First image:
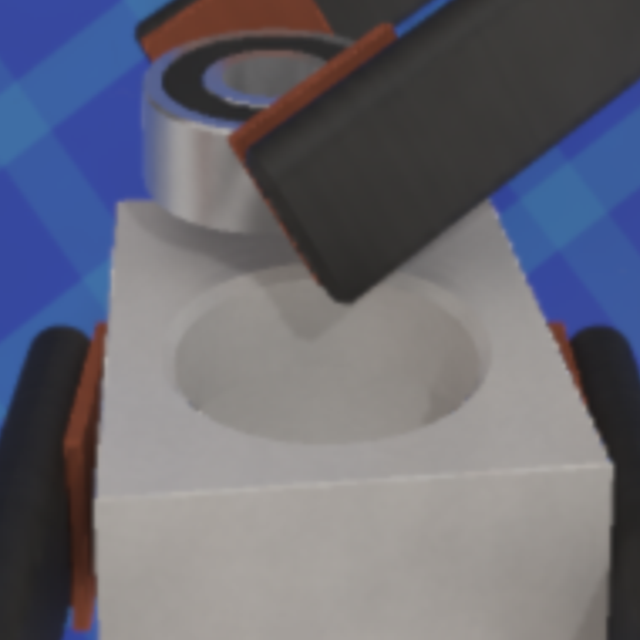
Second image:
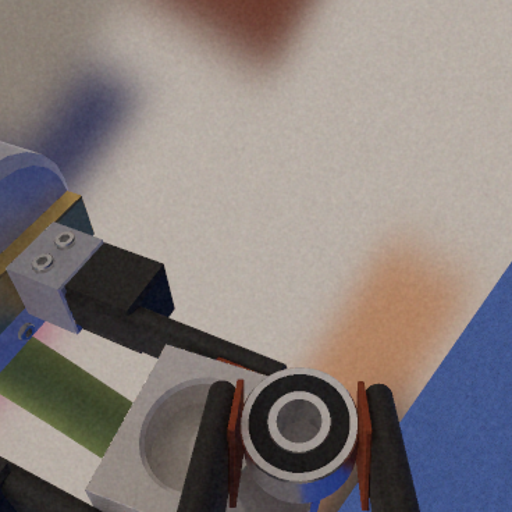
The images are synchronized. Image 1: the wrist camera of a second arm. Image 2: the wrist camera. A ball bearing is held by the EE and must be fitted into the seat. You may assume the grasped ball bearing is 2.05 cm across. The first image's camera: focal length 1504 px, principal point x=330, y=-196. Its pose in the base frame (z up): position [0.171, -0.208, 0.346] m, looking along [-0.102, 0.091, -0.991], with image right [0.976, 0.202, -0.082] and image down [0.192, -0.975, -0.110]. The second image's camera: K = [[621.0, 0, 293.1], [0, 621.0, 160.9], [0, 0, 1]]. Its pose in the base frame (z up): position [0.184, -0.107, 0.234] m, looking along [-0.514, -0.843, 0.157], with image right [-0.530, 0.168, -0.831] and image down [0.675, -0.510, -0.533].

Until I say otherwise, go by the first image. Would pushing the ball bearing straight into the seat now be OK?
Not yet. Tilt the ball bearing's tail end 2° to the far side, pivoting on its leading end. Shift the ball bearing 0.39 cm right and 1.88 cm to the near side. Then push it straight in.
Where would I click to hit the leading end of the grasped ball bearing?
x=271, y=169
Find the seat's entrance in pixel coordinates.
x=326, y=343
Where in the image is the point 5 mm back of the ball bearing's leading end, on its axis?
x=271, y=112
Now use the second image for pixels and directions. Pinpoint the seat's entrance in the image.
x=200, y=432
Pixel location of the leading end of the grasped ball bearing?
x=300, y=442
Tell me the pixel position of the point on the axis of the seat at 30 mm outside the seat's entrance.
x=181, y=343
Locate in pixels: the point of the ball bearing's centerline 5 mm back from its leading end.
x=299, y=429
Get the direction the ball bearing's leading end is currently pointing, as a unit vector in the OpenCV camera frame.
[0.04, 0.76, 0.65]
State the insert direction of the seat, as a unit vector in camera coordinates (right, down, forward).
[0.00, 0.75, 0.66]
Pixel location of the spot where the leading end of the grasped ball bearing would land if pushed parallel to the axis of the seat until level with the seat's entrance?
x=300, y=452
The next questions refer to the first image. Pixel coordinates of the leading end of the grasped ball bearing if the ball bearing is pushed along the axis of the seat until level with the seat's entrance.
x=272, y=218
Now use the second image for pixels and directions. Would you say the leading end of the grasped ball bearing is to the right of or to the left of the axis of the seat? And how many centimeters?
right, 1.80 cm
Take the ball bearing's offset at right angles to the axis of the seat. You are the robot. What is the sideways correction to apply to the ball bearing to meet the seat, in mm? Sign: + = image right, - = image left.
-18.0 mm
